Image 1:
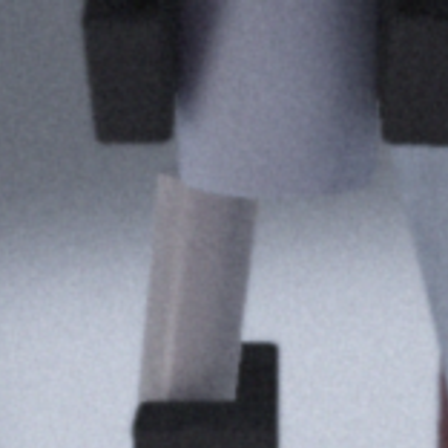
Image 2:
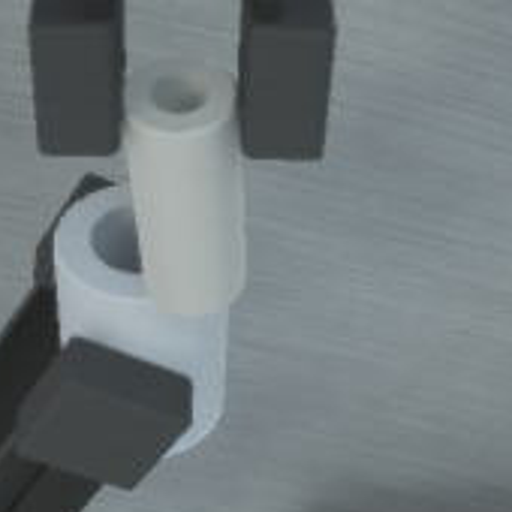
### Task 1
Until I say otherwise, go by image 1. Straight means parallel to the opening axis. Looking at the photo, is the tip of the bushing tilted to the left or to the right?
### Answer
To the right.
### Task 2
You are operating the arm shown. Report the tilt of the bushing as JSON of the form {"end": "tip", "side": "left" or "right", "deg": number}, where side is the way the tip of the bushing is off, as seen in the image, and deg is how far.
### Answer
{"end": "tip", "side": "right", "deg": 7}
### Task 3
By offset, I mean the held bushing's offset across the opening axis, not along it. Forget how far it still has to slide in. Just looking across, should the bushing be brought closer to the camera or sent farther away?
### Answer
closer
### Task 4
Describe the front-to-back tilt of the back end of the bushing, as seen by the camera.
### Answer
Leaning toward the camera
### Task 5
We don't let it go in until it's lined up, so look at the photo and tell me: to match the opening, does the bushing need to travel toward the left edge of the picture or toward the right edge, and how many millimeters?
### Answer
Toward the right edge, 7.1 mm
